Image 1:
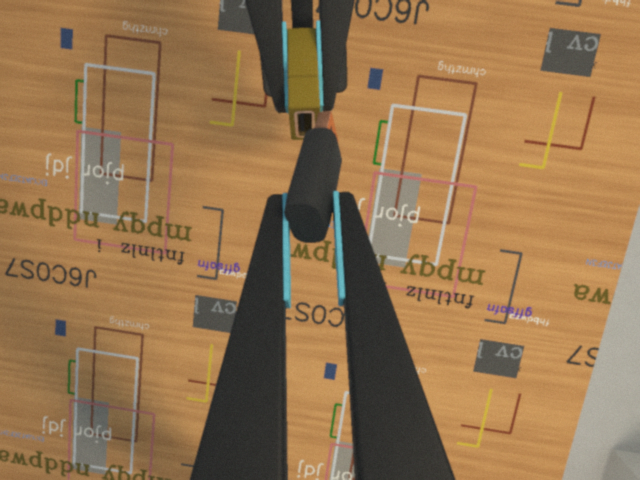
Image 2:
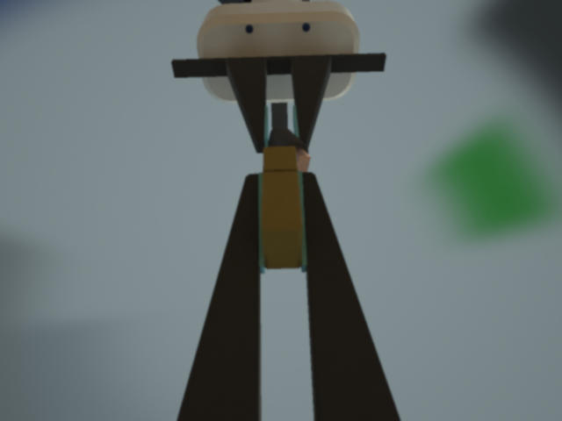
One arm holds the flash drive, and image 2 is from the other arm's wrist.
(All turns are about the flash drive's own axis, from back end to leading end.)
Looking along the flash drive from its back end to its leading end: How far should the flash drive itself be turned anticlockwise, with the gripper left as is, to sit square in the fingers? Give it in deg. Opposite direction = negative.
-13
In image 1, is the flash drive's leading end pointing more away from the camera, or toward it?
away
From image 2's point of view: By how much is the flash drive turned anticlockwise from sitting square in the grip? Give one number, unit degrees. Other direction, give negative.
-13
